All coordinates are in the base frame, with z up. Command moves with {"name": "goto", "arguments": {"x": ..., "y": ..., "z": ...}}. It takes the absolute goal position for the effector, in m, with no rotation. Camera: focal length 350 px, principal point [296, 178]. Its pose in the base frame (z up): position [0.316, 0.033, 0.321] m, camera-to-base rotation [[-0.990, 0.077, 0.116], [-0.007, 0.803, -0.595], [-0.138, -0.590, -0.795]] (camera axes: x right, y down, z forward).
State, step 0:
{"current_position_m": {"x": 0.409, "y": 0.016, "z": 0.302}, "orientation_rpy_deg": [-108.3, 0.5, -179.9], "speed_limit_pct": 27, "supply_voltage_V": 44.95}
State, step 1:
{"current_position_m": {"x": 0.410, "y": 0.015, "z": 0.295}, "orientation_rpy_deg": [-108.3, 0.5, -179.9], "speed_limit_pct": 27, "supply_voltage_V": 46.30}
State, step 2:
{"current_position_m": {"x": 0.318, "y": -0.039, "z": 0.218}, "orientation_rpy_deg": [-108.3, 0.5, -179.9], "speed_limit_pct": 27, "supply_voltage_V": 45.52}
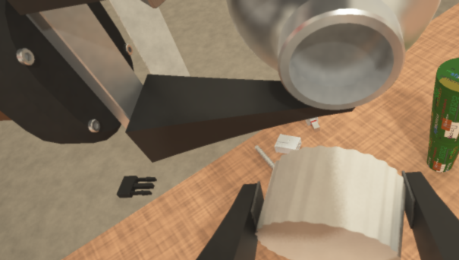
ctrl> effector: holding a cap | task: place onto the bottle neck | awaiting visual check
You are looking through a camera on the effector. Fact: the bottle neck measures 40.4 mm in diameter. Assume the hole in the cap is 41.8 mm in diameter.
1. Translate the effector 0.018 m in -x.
{"name": "goto", "arguments": {"x": 0.300, "y": -0.039, "z": 0.218}}
